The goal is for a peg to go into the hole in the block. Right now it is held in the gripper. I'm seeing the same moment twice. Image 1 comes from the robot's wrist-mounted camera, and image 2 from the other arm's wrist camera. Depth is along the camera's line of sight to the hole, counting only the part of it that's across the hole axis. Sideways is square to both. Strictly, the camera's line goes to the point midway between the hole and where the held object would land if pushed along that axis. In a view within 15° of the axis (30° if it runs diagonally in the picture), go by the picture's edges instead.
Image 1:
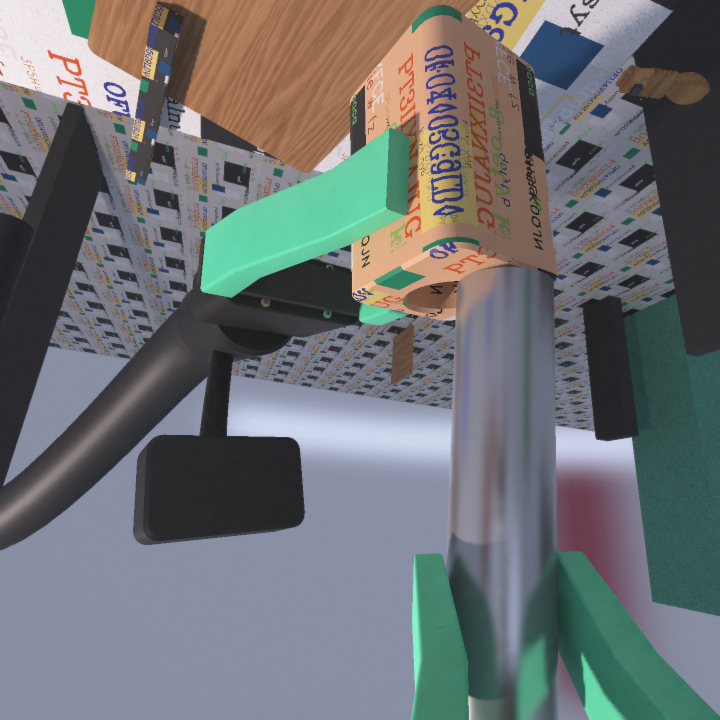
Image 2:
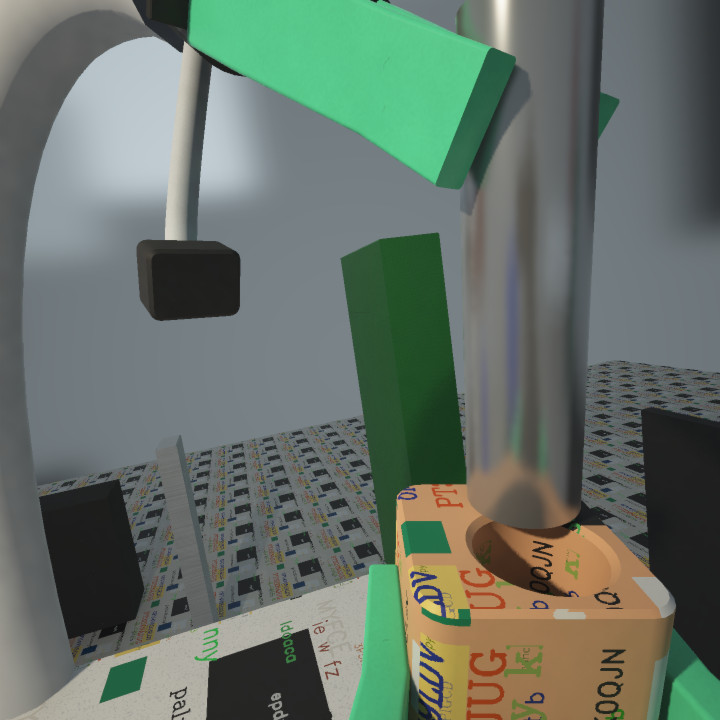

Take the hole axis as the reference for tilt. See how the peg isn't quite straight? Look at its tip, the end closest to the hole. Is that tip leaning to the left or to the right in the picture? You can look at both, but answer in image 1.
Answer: Right

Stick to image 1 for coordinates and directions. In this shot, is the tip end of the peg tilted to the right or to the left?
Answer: It's tilted to the right.

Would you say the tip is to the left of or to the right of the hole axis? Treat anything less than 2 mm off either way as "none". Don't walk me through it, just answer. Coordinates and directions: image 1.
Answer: Right

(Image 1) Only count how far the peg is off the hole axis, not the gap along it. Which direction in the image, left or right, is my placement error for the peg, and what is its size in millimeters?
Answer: Right, 16 mm

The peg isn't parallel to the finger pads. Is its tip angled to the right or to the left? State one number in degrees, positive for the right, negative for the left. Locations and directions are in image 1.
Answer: 5.5

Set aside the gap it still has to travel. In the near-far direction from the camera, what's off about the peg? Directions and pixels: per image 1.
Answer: It's too near the camera.

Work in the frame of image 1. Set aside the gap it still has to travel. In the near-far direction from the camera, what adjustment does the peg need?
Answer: Move it farther from the camera.

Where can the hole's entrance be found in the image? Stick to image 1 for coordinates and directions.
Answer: (449, 299)

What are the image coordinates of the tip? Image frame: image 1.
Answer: (503, 286)

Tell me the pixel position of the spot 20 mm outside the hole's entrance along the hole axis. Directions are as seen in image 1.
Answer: (453, 360)

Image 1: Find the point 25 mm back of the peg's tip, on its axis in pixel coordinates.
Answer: (502, 371)

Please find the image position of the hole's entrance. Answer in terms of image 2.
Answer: (538, 546)

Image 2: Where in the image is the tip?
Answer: (521, 496)

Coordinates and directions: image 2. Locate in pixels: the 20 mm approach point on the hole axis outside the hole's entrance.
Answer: (546, 456)

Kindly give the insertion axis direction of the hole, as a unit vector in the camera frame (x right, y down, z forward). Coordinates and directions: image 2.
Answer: [0.00, 0.98, 0.20]

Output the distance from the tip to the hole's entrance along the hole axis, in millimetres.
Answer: 1

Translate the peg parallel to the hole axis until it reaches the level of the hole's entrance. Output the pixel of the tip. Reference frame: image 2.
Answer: (521, 501)

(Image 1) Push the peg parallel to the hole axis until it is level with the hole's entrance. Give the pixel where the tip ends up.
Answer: (503, 281)

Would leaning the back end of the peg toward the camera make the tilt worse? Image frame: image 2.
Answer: Yes

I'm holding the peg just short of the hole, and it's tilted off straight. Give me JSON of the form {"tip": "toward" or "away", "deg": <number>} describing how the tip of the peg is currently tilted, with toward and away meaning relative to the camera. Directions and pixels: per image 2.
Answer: {"tip": "away", "deg": 4.6}
